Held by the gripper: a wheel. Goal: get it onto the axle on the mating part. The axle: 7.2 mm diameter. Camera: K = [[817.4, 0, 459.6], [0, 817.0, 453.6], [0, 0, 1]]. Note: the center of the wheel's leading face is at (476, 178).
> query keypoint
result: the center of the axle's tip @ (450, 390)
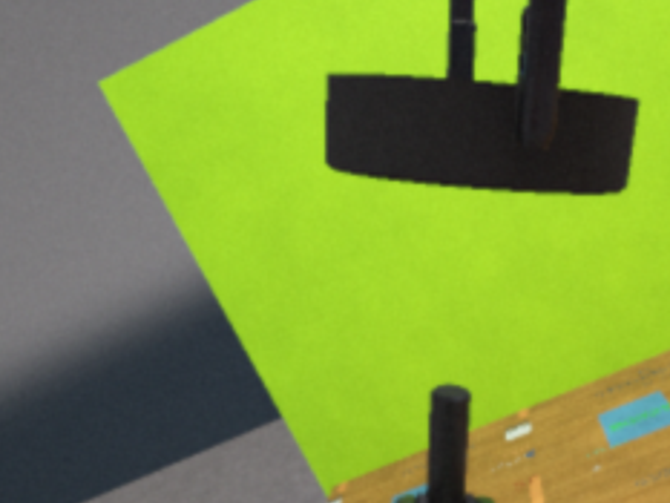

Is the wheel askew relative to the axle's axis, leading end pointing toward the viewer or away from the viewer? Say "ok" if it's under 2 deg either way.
toward
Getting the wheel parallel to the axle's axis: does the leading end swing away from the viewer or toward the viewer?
away
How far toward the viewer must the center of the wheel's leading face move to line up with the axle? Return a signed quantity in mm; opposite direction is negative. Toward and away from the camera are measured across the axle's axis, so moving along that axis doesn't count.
0
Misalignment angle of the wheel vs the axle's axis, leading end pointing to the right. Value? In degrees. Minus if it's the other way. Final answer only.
-1.4
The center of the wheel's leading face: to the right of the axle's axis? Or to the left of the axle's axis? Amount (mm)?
2 mm right
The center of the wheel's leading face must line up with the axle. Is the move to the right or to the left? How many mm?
2 mm left
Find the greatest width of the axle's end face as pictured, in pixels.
35
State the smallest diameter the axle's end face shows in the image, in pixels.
13
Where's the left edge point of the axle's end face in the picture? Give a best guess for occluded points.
(433, 389)
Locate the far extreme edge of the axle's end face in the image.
(451, 384)
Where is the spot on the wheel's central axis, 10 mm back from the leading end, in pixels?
(481, 109)
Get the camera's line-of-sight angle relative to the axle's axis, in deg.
68.8
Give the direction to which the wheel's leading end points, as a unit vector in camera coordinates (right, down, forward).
[-0.08, 0.92, 0.37]
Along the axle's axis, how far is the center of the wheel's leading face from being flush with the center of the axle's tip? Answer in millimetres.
35 mm
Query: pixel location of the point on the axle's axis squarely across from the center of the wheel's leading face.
(461, 178)
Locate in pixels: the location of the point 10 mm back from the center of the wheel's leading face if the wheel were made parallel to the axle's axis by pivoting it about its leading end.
(479, 109)
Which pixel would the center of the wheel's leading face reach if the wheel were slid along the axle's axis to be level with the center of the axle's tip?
(464, 390)
